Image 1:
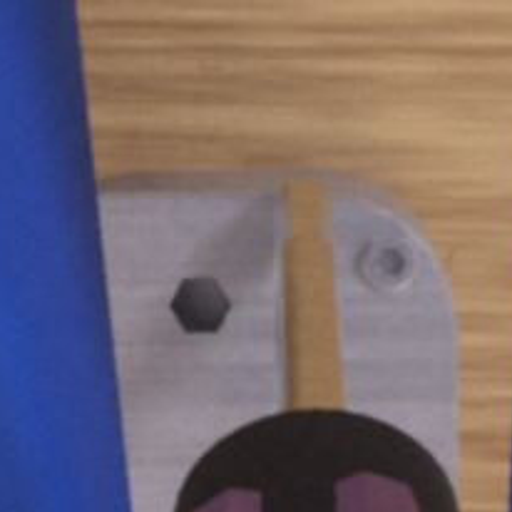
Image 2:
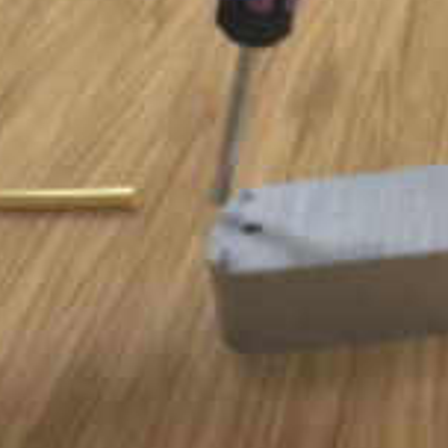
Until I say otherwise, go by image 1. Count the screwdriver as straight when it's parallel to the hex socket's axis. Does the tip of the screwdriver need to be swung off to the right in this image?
Yes.
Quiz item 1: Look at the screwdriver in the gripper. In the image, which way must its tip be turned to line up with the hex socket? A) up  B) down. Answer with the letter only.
B
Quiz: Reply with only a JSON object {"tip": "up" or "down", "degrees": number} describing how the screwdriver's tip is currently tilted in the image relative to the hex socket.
{"tip": "up", "degrees": 20}
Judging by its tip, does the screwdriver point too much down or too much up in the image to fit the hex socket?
up
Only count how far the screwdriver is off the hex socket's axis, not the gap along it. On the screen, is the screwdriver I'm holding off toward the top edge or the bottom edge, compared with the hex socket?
top
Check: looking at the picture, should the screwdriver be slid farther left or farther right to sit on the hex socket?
Farther left
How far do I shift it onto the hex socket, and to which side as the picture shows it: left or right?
8.4 mm to the left
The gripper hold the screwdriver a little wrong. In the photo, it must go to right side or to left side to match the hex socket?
Left side
